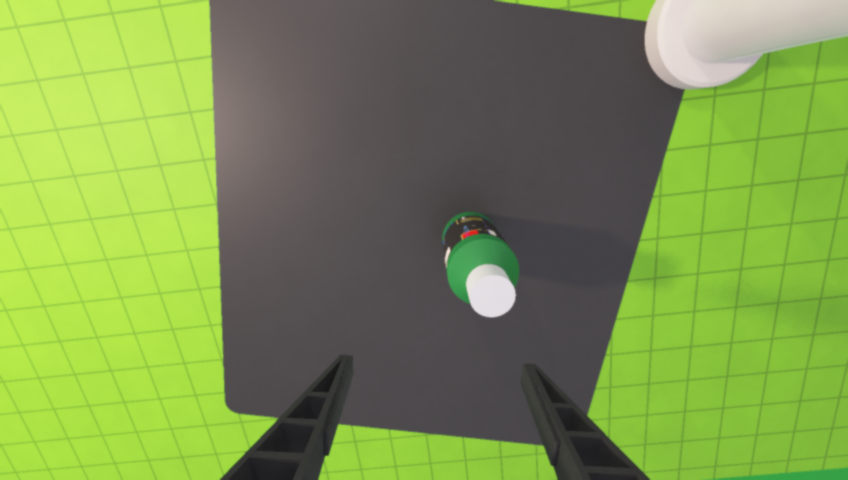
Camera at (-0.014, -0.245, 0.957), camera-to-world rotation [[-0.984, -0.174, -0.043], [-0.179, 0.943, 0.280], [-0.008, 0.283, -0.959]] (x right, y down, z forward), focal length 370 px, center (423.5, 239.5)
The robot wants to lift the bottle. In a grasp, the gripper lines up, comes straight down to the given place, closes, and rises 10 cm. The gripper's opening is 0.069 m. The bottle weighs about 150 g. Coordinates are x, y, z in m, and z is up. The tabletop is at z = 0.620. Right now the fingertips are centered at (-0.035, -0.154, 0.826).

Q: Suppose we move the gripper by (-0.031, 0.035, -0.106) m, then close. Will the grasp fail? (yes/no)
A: yes

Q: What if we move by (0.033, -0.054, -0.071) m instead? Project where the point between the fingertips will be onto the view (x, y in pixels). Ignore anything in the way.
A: (393, 196)

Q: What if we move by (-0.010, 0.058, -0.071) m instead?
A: (432, 379)

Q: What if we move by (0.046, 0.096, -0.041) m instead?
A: (327, 452)

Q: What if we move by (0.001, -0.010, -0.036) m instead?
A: (436, 306)

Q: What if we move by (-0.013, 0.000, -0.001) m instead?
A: (468, 372)

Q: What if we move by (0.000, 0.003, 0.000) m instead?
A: (436, 374)

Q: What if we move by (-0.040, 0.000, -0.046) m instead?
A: (509, 327)

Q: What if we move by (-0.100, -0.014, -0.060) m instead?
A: (613, 311)
